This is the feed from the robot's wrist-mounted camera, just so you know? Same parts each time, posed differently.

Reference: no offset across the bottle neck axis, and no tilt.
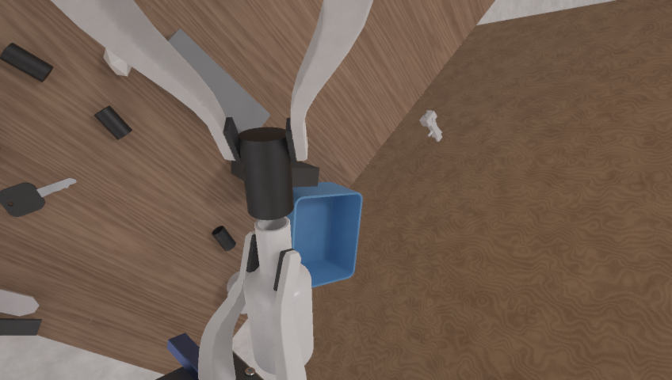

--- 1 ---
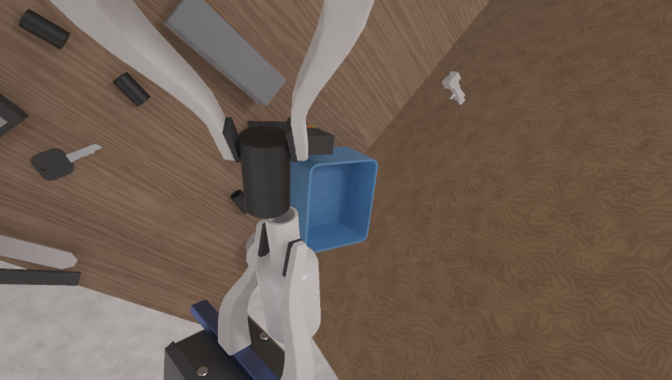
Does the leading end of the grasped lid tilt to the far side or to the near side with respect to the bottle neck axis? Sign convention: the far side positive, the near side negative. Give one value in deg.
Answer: 2
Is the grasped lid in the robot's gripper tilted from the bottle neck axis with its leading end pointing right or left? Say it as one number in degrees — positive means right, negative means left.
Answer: -4
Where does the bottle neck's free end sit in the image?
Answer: (281, 214)
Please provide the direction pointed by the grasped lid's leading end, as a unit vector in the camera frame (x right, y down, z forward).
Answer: [-0.08, 0.81, 0.57]

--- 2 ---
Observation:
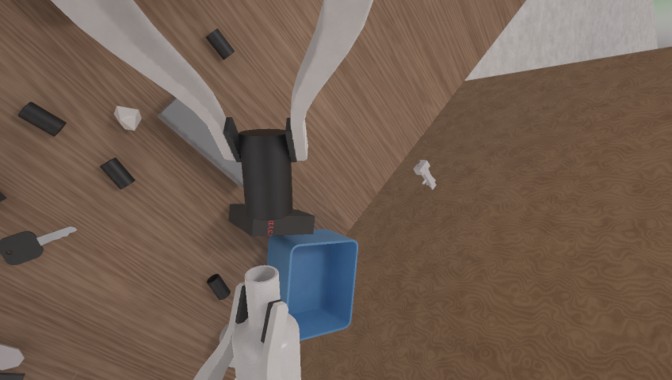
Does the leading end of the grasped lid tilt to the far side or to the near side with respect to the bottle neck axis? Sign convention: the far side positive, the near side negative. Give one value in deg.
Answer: 0
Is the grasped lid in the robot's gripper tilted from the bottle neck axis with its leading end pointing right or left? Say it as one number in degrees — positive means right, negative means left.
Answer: 0
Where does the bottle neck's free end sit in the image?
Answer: (261, 273)
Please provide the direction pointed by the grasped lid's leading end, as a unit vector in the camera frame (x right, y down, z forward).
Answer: [-0.01, 0.95, 0.32]

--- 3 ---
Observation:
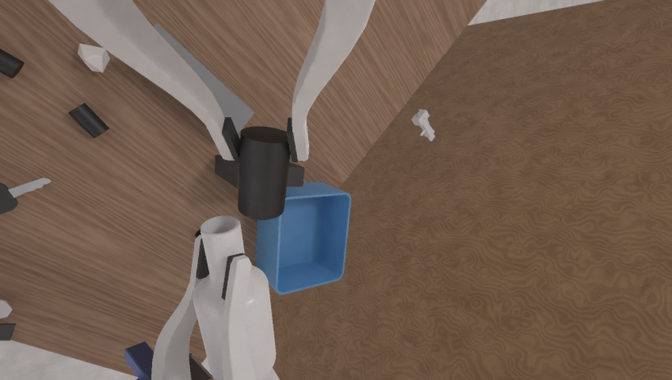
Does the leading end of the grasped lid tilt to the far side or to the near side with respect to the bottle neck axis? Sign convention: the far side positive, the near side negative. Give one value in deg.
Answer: 3
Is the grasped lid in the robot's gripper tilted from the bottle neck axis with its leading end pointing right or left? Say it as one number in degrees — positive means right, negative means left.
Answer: -9
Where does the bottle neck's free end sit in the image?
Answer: (220, 224)
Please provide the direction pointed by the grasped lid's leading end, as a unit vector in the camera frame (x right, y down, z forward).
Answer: [-0.16, 0.88, 0.45]

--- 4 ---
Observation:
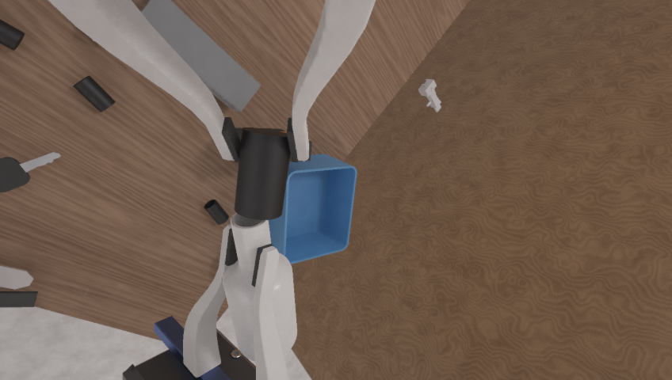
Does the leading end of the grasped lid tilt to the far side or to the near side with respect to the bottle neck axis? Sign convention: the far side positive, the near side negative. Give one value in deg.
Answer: -14
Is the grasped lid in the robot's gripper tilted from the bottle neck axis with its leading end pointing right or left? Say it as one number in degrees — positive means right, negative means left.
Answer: -14
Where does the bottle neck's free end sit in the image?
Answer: (249, 217)
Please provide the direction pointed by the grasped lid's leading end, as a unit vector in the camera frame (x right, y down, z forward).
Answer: [-0.17, 0.95, 0.26]

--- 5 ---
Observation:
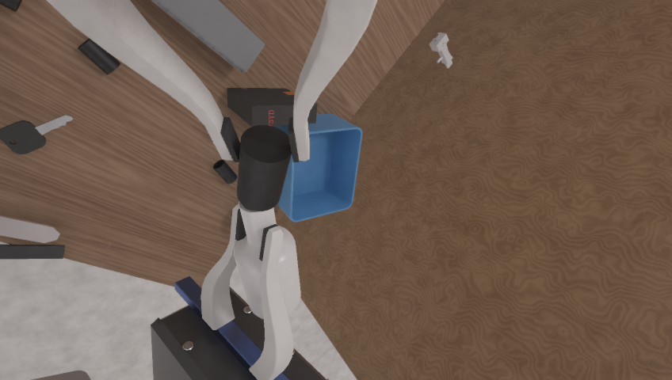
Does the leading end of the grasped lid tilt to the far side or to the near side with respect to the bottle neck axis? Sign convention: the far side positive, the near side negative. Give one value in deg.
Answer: 16
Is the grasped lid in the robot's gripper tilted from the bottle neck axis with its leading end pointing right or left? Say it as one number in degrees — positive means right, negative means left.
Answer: -11
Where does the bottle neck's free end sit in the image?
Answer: (255, 201)
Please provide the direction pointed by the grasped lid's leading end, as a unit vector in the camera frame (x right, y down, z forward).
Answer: [-0.27, 0.58, 0.77]

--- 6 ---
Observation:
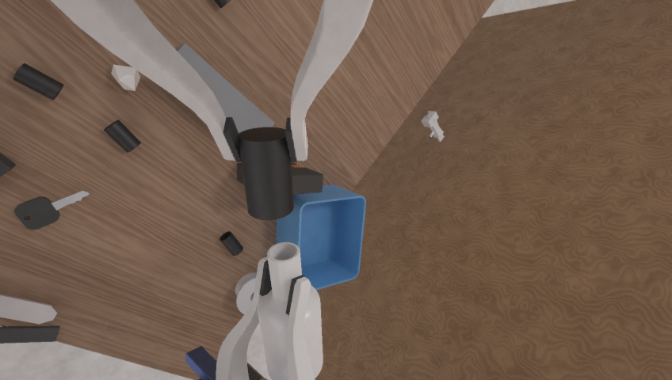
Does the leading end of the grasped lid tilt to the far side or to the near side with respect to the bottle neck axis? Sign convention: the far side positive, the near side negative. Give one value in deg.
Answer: -1
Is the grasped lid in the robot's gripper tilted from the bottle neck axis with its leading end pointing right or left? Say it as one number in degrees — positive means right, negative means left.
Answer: -1
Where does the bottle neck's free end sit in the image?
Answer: (283, 251)
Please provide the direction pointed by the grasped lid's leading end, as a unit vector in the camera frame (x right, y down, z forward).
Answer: [-0.01, 0.89, 0.45]
